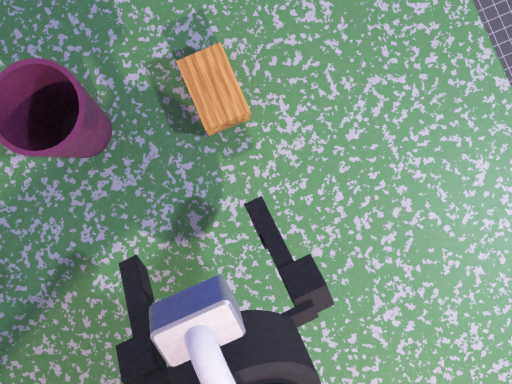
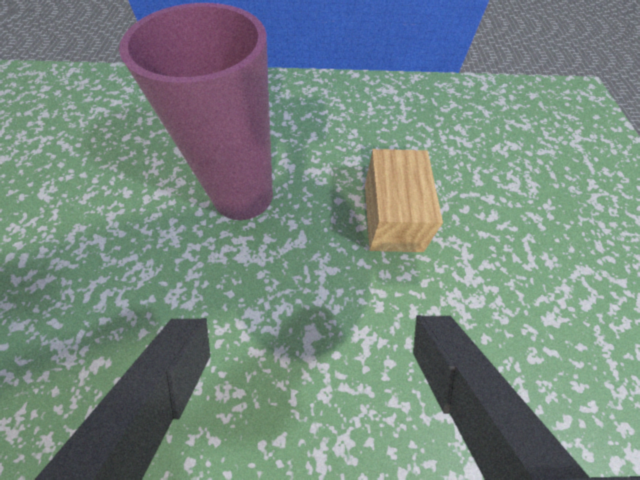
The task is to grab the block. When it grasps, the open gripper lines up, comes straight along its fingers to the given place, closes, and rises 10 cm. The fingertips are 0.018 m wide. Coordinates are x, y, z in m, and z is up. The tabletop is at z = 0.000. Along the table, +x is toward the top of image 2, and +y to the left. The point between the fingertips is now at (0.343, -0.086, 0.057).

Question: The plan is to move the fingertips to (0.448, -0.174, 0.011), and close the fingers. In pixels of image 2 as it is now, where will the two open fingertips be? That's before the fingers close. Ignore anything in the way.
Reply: (381, 198) and (498, 198)

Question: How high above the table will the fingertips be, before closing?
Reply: 0.011 m

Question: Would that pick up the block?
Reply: No

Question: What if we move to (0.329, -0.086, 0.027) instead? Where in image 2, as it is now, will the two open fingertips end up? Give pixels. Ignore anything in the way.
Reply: (222, 383) and (400, 380)

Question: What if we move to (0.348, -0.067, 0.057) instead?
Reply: (164, 323) and (366, 321)
